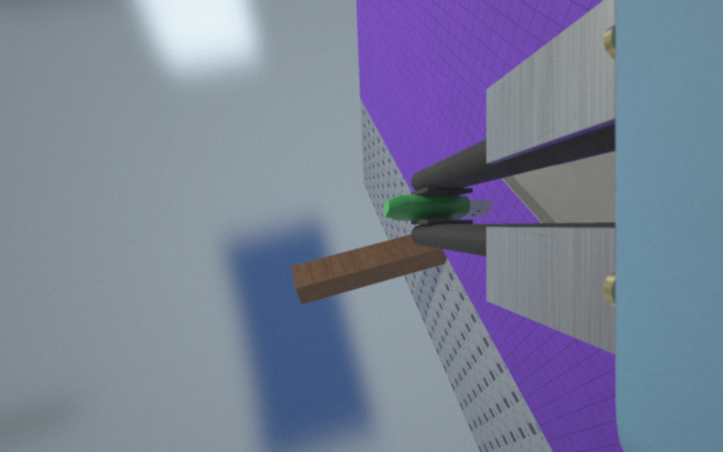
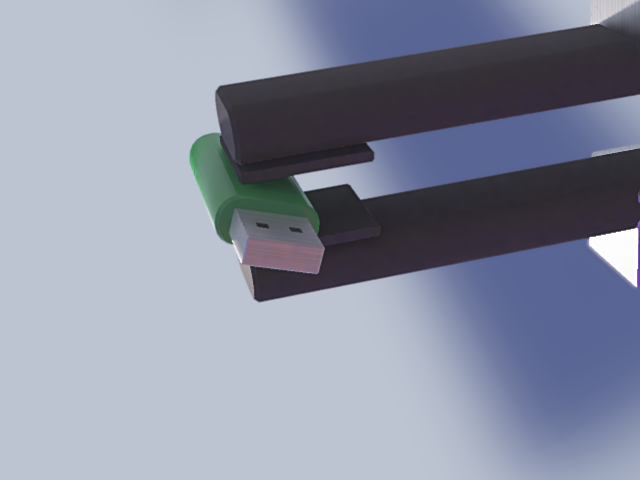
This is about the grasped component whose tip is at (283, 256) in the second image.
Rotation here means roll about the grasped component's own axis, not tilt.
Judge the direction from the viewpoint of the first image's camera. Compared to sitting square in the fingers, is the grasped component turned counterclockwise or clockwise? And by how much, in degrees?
Counterclockwise, 19.2°
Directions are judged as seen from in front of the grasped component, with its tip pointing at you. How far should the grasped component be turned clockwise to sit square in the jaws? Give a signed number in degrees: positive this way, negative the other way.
-19.2
